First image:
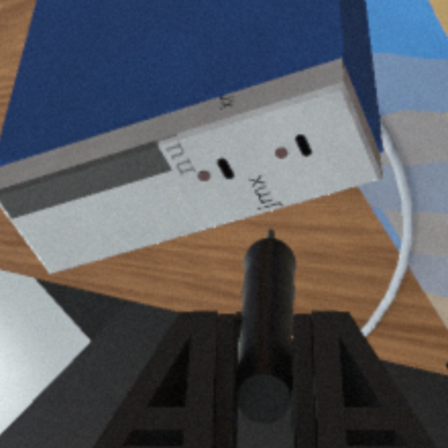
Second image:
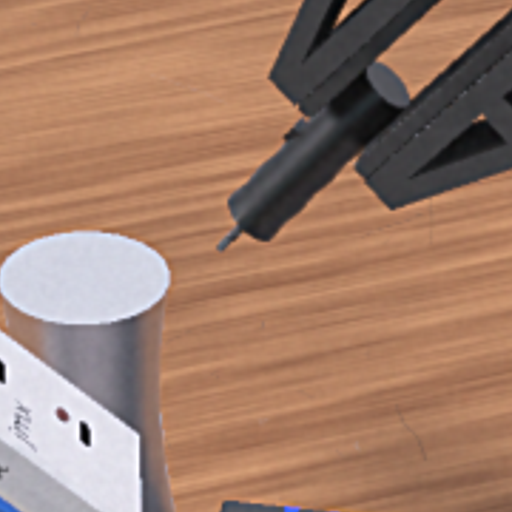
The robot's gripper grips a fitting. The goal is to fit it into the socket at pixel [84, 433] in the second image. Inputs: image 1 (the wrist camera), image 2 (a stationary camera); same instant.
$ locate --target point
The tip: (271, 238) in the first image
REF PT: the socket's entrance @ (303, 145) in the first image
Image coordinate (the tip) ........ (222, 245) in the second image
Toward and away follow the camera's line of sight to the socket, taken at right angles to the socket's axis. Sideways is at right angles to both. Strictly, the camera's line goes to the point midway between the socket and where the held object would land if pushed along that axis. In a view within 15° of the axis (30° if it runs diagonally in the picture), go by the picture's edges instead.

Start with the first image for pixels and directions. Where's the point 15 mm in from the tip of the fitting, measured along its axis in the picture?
(267, 321)
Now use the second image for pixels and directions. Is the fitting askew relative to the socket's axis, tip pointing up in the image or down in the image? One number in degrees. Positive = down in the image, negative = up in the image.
2
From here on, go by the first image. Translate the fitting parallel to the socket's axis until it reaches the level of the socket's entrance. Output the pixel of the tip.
(270, 118)
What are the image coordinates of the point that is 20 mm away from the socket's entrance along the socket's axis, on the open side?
(307, 234)
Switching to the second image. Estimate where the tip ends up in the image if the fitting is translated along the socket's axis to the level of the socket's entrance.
(66, 386)
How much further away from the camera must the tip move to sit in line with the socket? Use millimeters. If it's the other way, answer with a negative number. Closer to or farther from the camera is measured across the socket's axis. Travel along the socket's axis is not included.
-4.8
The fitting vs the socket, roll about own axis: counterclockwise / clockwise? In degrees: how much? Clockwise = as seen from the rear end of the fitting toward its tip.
Clockwise, 21°
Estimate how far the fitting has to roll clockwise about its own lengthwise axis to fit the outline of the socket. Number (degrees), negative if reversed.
-21
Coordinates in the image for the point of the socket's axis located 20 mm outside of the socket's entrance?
(203, 327)
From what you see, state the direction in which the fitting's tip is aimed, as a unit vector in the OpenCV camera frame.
[-0.67, 0.60, 0.44]
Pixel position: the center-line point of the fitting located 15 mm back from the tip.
(311, 158)
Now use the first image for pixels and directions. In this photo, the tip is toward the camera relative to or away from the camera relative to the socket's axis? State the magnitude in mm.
Toward, 5.4 mm
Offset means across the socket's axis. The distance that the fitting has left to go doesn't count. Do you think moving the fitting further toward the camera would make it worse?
Yes
